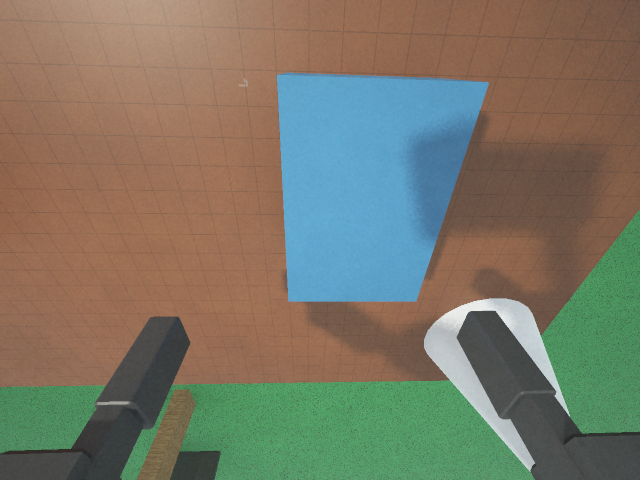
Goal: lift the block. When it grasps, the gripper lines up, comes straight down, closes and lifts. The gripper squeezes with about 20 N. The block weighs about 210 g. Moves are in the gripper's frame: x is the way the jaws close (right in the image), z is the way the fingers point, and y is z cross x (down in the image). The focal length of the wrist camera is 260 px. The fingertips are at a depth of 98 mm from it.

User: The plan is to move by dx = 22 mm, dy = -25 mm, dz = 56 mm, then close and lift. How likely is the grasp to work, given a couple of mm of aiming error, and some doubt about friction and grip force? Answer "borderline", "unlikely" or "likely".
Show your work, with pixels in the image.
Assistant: Open fingertips: (261, 203) and (465, 202)
Their height above the table: 9 mm
Way in: clear.
The fingers overlap it by 30 mm from their tips.
Width at the pads: 63 mm
Once gripped, the pads press on it head-on.
Weight: about 210 g
Center of mass: (357, 197), 8 mm horizontally from the middle of where it's gripped
The pads can hold that.
Answer: likely
